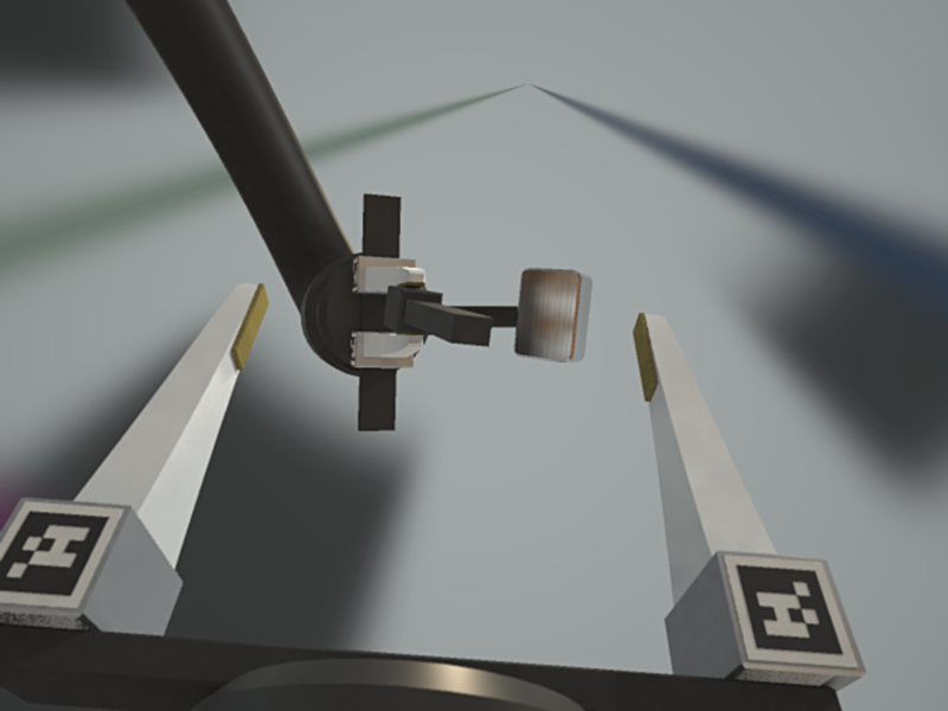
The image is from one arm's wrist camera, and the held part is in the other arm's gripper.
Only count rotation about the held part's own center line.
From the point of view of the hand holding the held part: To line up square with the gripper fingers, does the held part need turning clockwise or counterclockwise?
Clockwise
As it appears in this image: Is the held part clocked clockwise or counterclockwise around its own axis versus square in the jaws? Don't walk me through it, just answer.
Clockwise
